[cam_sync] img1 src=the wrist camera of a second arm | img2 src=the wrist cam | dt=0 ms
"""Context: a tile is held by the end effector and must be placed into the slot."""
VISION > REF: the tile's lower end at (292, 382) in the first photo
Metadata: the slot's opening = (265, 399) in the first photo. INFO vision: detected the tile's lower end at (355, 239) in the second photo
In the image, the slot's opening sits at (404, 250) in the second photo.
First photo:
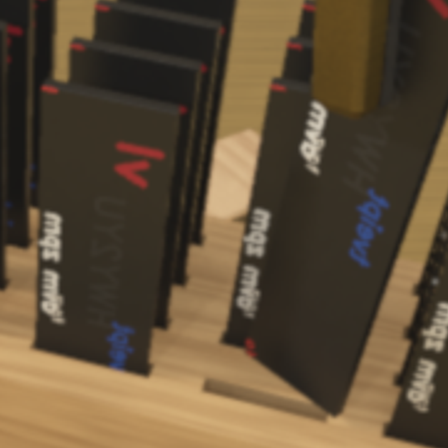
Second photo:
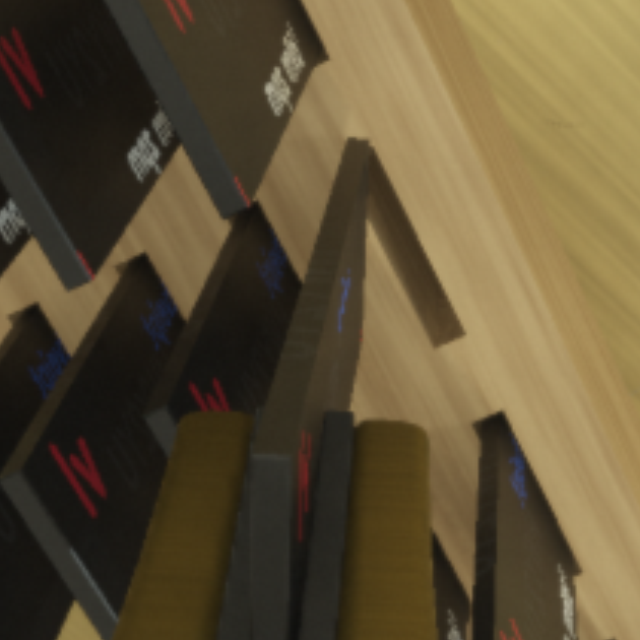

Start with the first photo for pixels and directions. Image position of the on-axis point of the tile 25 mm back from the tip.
(326, 269)
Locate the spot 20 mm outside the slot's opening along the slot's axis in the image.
(286, 307)
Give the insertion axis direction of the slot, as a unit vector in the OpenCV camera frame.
[-0.04, 0.66, 0.75]
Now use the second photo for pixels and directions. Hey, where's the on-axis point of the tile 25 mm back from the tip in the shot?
(338, 314)
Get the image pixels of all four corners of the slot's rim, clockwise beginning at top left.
(339, 161), (373, 145), (466, 335), (433, 349)
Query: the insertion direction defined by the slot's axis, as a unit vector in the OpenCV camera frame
[0.02, -0.49, 0.87]
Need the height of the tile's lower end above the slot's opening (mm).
2
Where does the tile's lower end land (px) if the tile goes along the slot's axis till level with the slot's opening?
(357, 233)
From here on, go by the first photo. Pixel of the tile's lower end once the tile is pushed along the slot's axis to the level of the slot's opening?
(290, 391)
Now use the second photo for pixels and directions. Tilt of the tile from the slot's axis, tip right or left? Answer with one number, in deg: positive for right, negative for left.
-1
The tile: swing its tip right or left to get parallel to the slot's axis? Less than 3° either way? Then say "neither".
neither
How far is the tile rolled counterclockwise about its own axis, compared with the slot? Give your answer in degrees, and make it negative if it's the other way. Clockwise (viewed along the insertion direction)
-29
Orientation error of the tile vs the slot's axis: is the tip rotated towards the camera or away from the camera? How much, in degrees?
3° away
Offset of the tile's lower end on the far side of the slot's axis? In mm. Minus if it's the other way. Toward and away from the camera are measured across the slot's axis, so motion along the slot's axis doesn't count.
-1
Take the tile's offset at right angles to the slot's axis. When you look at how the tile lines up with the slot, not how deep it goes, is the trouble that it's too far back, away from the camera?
No
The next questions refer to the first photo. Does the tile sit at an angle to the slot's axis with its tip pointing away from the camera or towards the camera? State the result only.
away
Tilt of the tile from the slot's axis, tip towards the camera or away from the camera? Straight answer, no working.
away
